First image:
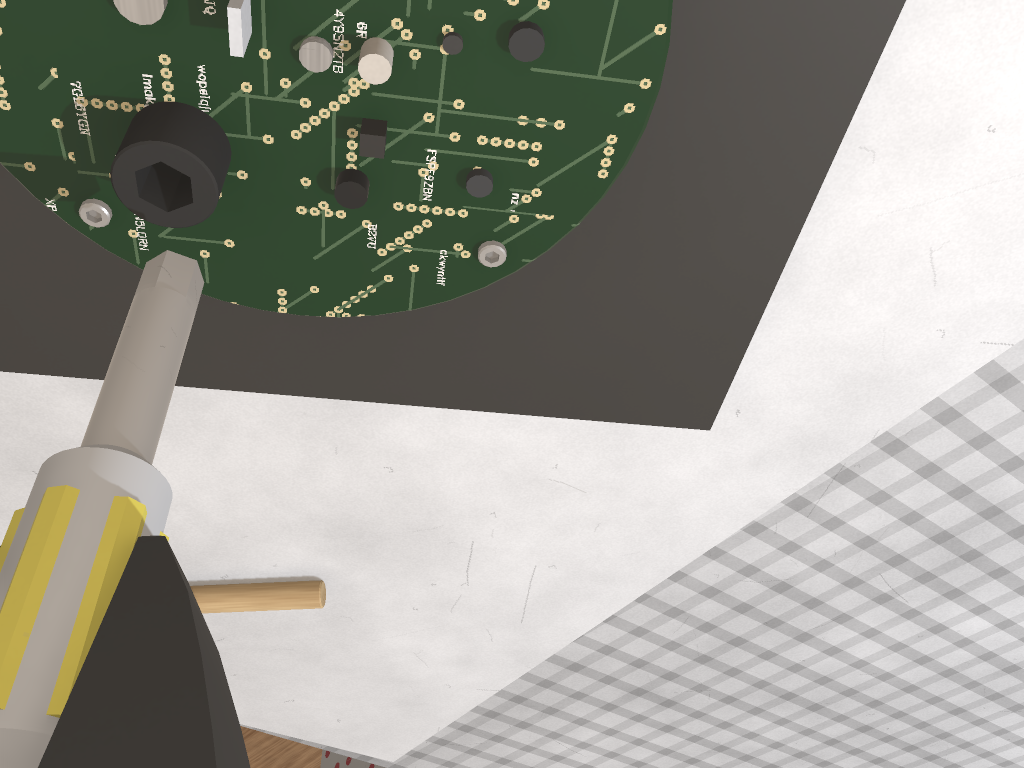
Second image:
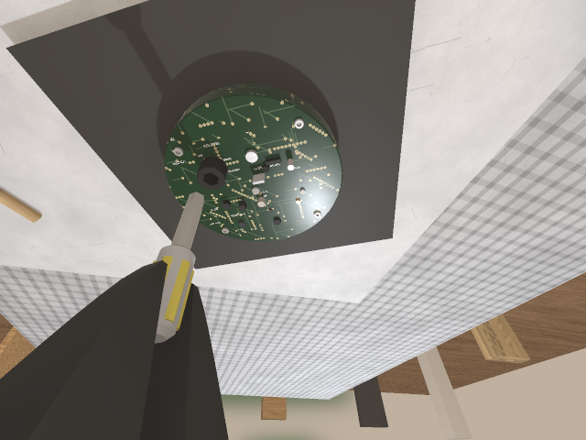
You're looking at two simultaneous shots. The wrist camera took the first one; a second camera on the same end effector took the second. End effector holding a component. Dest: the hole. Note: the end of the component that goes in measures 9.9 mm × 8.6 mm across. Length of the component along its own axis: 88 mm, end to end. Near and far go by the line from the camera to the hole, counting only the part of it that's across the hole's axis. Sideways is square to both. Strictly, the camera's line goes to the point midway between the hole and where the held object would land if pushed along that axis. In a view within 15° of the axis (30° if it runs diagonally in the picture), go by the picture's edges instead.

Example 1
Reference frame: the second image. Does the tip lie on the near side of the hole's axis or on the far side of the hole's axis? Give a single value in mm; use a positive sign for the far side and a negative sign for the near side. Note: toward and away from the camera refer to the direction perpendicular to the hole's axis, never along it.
8.2

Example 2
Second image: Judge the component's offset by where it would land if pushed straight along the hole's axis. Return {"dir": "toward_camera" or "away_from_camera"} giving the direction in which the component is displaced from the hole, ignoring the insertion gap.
{"dir": "away_from_camera"}

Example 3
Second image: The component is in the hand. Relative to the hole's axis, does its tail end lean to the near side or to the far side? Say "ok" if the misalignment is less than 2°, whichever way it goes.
ok

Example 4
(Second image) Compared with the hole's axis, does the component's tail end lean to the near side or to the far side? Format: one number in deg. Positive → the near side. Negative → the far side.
0

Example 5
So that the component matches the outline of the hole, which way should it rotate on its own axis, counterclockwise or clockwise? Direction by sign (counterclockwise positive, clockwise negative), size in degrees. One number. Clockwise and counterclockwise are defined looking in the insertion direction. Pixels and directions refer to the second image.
-10

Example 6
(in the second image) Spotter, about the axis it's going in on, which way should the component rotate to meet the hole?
Clockwise

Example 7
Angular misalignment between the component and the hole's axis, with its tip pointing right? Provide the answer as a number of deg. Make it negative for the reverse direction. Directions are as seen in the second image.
0

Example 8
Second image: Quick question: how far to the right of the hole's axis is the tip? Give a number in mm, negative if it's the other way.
-4.5

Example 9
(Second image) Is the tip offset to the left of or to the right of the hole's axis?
Left
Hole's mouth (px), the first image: (164, 187)
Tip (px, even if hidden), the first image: (176, 270)
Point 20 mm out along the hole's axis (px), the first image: (136, 261)
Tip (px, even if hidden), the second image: (197, 197)
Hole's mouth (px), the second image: (210, 179)
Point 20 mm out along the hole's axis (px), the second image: (204, 199)
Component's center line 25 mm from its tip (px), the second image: (187, 225)
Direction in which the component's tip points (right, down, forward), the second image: [-0.02, -0.73, 0.68]
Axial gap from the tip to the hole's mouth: 11.4 mm
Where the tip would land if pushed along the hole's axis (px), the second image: (201, 186)
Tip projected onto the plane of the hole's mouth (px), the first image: (190, 229)

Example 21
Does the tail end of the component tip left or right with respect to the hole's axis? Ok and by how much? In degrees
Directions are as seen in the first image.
0°
